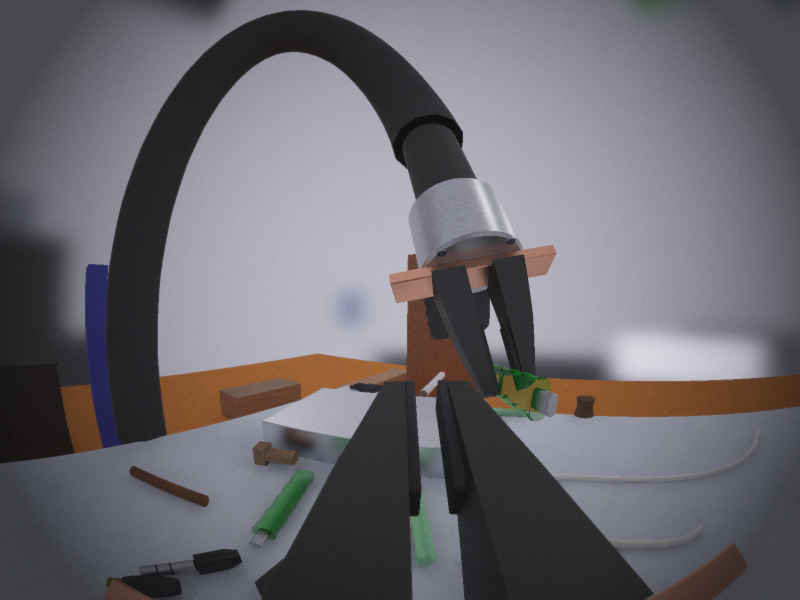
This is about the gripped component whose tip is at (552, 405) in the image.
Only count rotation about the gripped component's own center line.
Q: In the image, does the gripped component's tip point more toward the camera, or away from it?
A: Toward

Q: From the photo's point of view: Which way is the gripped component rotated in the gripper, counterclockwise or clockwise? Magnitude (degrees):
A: 19° clockwise

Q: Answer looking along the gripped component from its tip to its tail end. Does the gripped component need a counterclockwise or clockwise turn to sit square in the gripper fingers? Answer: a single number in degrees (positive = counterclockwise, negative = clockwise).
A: +19

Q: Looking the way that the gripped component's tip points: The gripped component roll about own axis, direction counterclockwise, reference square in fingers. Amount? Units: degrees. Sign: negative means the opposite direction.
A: +19

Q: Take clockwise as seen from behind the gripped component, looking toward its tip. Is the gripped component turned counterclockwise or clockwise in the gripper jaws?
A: Counterclockwise
